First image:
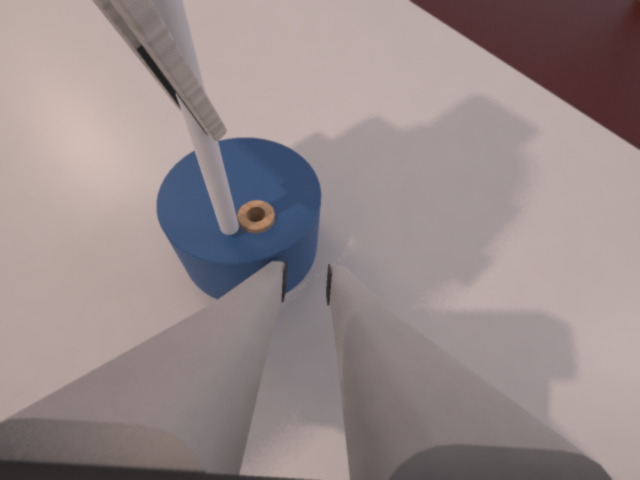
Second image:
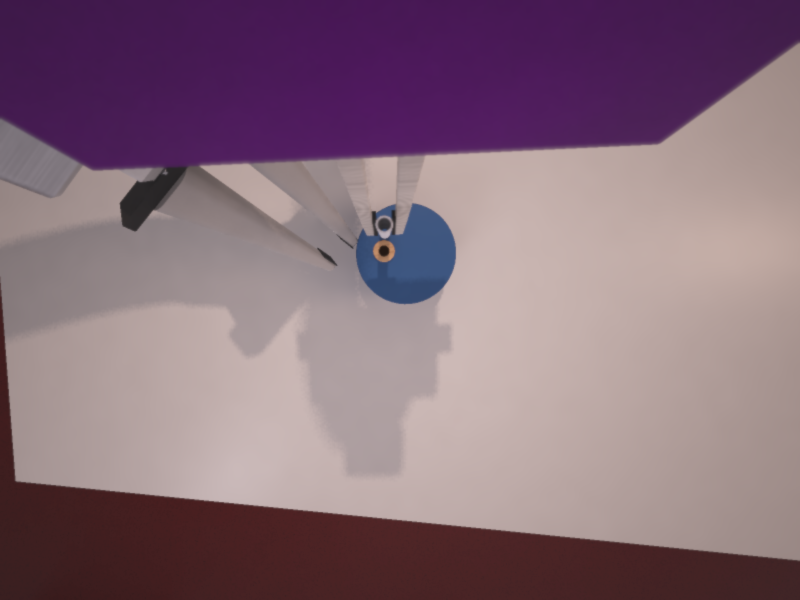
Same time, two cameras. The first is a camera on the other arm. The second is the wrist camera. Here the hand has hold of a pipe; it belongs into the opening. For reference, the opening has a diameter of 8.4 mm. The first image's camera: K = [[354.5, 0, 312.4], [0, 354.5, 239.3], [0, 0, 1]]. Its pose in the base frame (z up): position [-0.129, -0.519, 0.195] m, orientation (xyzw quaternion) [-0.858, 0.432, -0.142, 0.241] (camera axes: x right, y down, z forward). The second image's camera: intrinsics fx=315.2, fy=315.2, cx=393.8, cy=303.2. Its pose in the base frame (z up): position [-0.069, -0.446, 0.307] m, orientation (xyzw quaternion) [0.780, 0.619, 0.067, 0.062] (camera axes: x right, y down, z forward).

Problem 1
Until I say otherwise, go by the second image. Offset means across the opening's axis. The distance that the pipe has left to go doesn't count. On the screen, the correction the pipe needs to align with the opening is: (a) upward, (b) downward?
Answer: (b) downward
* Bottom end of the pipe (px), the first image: [229, 227]
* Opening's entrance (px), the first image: [255, 214]
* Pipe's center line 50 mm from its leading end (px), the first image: [203, 135]
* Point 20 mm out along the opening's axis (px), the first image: [250, 184]
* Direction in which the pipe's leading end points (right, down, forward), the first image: [-0.03, 0.54, 0.84]
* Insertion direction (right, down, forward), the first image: [-0.03, 0.54, 0.84]
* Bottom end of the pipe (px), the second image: [384, 233]
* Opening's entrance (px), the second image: [384, 251]
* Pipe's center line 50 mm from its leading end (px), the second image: [384, 229]
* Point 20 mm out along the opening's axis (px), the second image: [383, 251]
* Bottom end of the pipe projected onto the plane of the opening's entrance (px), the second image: [384, 233]
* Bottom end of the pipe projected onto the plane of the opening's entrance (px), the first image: [230, 229]
